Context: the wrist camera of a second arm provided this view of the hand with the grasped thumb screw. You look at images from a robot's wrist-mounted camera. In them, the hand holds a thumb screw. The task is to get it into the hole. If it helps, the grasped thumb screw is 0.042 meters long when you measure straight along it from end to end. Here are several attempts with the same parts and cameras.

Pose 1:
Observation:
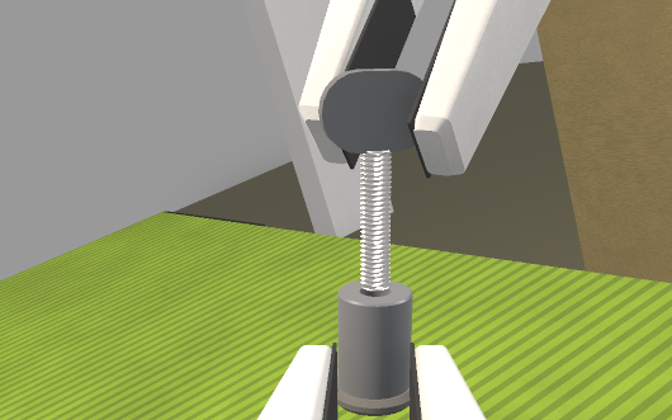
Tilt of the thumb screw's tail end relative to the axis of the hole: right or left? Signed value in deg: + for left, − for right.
0.3

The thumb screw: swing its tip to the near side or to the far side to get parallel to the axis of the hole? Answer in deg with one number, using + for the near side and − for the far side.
-0.1

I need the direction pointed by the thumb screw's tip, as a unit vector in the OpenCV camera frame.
[-0.01, 0.93, 0.37]

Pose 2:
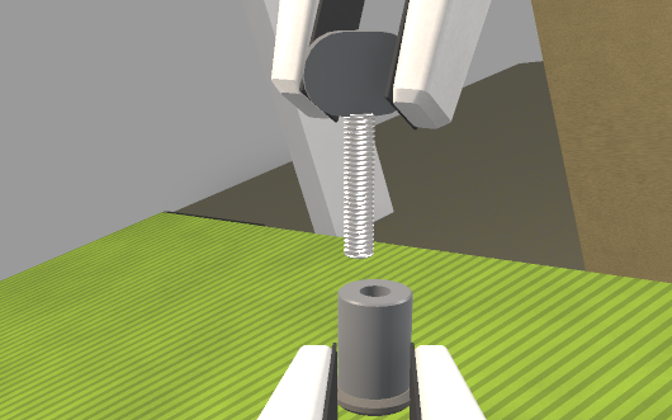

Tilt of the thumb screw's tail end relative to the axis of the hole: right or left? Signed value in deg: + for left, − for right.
0.0

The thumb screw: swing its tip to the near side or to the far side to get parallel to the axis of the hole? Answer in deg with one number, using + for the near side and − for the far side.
0.0

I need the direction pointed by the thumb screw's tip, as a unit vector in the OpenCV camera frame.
[-0.01, 0.93, 0.37]

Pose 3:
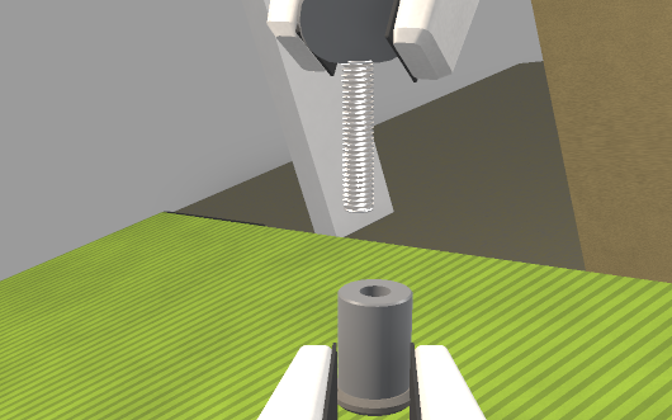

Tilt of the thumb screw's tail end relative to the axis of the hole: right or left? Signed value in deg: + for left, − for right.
0.5

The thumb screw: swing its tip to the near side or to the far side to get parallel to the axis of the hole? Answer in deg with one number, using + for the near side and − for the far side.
-0.2

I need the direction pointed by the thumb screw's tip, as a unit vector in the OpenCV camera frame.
[0.00, 0.93, 0.36]
